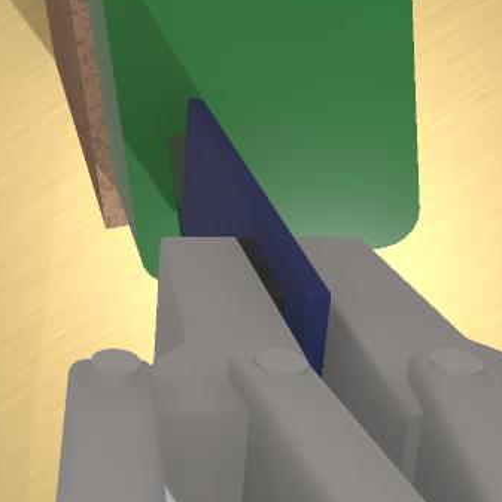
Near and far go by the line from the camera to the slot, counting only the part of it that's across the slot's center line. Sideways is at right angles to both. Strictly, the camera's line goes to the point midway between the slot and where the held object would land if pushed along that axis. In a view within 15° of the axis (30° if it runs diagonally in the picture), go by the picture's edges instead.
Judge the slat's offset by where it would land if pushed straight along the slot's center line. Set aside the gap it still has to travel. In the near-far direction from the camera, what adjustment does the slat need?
Move it farther from the camera.
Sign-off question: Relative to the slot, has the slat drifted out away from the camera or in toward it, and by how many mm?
In toward the camera, 6.0 mm
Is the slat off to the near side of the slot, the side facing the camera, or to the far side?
near
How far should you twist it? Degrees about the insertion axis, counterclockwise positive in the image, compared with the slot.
+11
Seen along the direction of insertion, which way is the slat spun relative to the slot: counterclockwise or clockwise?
It's spun clockwise.
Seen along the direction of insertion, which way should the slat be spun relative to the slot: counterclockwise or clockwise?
It should be spun counterclockwise.
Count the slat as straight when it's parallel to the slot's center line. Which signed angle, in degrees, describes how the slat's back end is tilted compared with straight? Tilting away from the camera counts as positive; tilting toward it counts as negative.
-5°
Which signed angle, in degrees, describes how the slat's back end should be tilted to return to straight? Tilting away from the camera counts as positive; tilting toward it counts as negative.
+5°
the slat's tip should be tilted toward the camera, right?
yes
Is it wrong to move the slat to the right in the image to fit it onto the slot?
Yes
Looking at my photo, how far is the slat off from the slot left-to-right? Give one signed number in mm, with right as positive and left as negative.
+3.4 mm
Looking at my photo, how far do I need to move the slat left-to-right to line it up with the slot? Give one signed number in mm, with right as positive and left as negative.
-3.4 mm
